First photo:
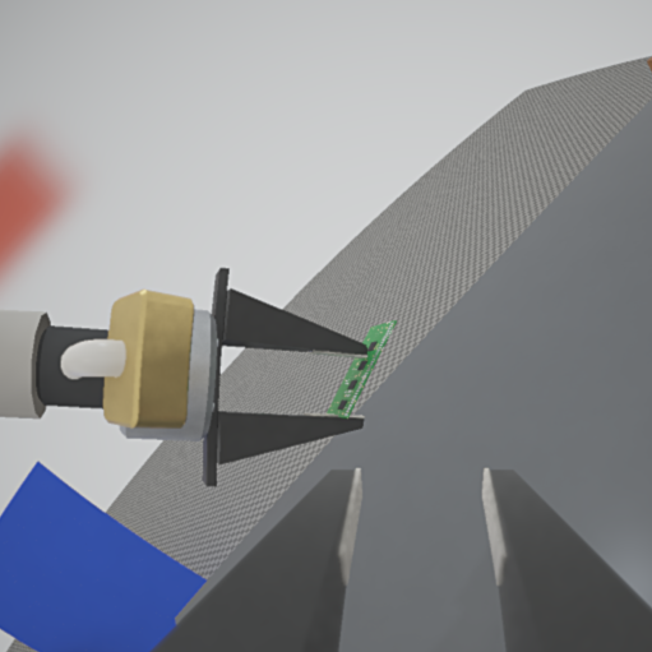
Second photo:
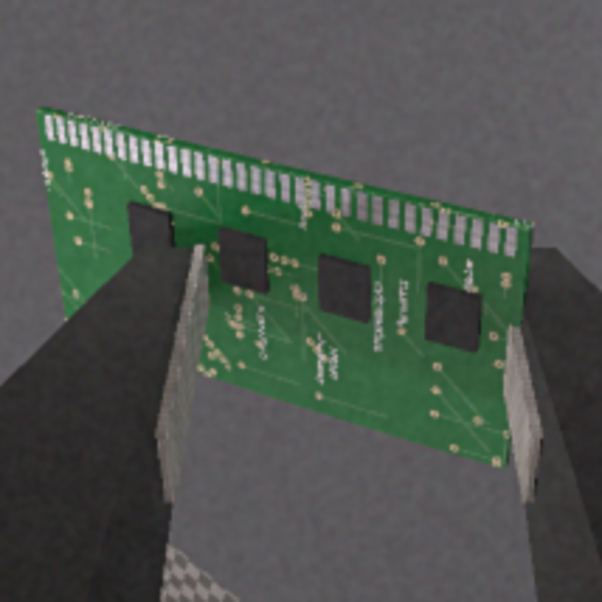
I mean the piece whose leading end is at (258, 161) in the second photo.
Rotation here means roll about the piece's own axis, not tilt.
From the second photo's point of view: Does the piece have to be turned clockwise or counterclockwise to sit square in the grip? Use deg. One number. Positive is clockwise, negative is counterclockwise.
-26

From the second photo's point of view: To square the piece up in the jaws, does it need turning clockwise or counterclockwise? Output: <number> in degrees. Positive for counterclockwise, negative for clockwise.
26

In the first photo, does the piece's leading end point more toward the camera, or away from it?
toward

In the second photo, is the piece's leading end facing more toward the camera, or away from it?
toward

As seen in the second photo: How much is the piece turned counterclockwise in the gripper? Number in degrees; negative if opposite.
-26
